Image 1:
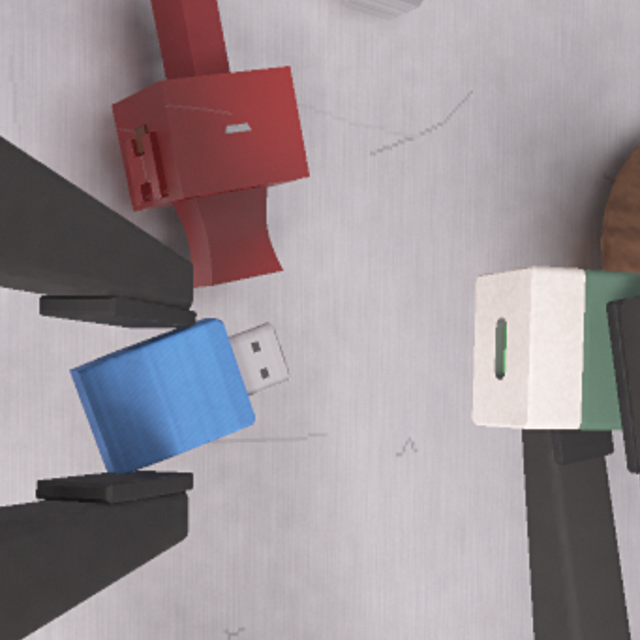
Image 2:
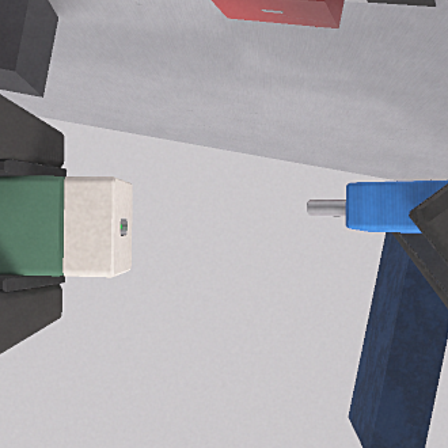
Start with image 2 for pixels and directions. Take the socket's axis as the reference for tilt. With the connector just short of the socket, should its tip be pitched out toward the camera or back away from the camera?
Out toward the camera
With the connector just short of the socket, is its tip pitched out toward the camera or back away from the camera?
Back away from the camera
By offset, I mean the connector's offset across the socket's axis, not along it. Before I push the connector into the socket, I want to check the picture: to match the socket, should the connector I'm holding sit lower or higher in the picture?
lower
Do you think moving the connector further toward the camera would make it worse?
Yes
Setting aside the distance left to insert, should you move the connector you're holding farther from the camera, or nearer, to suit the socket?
Farther
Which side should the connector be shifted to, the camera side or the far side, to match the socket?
The far side, 1.3 mm.
